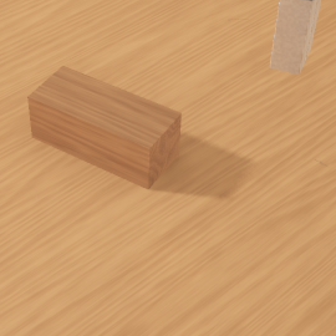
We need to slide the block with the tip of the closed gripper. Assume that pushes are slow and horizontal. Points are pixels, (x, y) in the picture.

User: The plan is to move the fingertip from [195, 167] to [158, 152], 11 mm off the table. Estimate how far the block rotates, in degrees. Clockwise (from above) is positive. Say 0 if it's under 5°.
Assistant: 0
